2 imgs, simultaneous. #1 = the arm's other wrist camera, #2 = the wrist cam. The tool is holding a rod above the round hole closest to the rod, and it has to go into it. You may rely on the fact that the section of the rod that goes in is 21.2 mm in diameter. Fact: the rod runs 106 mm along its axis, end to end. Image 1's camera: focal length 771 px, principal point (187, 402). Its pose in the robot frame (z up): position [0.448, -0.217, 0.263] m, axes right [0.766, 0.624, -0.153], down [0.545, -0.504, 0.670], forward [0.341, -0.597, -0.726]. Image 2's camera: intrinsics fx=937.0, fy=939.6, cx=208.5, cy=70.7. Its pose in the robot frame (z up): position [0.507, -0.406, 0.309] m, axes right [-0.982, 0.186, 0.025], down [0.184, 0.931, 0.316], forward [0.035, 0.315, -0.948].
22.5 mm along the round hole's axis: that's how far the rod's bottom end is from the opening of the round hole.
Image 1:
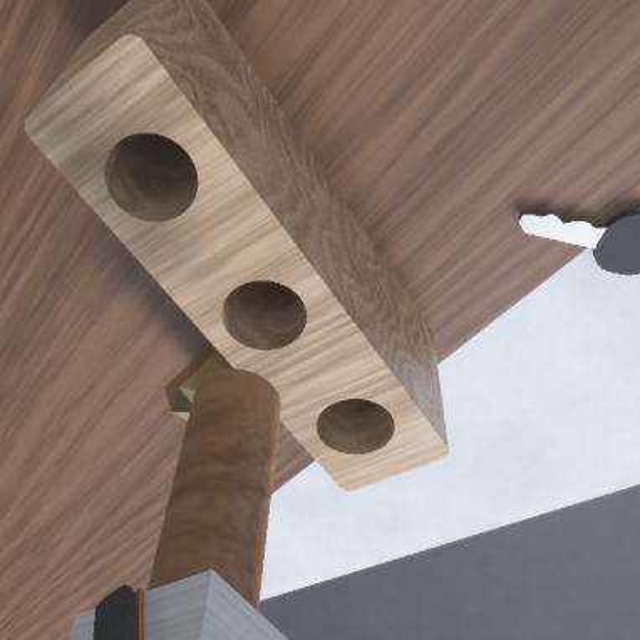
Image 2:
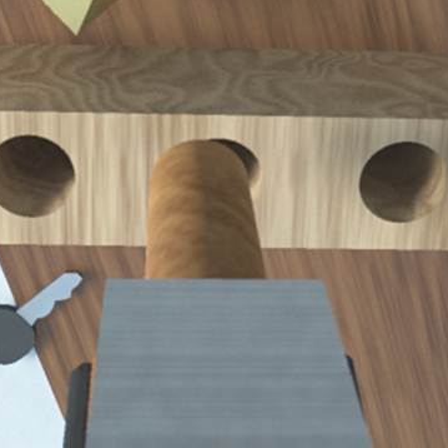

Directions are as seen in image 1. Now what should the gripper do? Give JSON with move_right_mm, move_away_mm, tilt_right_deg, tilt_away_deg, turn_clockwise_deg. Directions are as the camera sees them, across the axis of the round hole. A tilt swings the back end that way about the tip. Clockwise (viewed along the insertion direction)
{"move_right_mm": 3.4, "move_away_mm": -9.9, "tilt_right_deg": 1, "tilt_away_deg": 1, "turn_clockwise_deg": 0}
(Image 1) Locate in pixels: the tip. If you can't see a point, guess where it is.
(237, 402)
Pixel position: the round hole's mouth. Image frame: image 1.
(263, 316)
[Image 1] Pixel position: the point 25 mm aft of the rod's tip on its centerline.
(223, 479)
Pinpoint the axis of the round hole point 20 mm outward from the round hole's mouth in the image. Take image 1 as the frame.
(256, 367)
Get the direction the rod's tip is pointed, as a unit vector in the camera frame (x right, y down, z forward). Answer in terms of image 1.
[0.16, -0.66, 0.73]
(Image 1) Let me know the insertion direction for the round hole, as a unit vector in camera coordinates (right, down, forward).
[0.15, -0.67, 0.73]
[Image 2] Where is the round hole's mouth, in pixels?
(218, 179)
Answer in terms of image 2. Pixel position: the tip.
(199, 185)
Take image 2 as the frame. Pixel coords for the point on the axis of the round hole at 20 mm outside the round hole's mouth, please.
(221, 218)
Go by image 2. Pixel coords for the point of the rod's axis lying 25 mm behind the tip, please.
(202, 242)
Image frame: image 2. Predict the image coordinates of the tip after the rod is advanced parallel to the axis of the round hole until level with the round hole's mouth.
(197, 144)
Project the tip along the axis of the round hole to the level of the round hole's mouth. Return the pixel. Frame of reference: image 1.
(246, 345)
